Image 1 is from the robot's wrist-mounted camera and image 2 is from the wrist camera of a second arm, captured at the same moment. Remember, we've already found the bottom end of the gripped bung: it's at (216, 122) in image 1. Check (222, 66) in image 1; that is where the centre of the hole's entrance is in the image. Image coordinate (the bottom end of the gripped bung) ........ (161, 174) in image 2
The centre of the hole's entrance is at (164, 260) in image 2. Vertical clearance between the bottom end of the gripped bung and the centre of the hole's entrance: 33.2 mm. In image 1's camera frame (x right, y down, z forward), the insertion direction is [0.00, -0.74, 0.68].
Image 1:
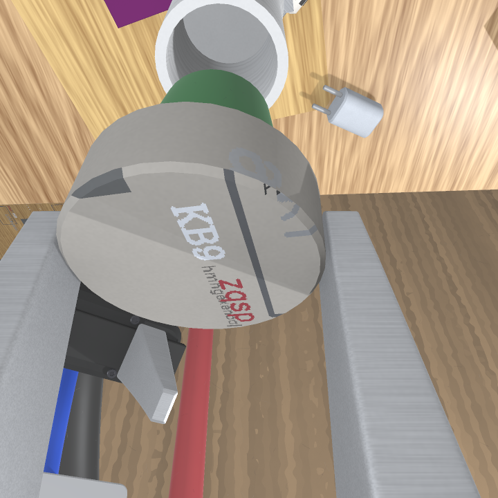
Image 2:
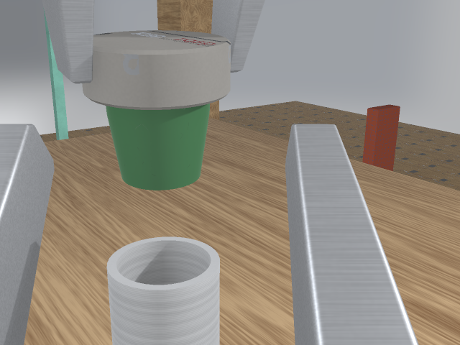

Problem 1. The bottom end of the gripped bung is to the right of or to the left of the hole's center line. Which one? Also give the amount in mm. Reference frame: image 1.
right, 0.2 mm

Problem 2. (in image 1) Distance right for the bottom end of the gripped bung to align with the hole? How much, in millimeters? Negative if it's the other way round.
-0.2

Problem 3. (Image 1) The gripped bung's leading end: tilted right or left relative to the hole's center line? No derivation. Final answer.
right

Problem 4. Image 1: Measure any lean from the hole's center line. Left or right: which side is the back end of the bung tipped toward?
Left

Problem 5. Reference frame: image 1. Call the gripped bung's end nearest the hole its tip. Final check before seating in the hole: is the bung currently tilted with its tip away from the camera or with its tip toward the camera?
It is tilted with its tip 4° toward the camera.

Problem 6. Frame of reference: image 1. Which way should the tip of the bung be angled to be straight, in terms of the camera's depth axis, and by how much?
Away from the camera, 4°
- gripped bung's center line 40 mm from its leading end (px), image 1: (196, 245)
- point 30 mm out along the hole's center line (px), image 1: (216, 116)
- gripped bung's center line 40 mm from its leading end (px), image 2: (156, 57)
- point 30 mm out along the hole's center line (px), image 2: (161, 183)
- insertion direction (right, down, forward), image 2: [-0.01, 0.95, 0.31]
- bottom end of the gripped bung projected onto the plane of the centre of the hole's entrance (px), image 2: (164, 260)
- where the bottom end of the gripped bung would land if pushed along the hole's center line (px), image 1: (222, 66)
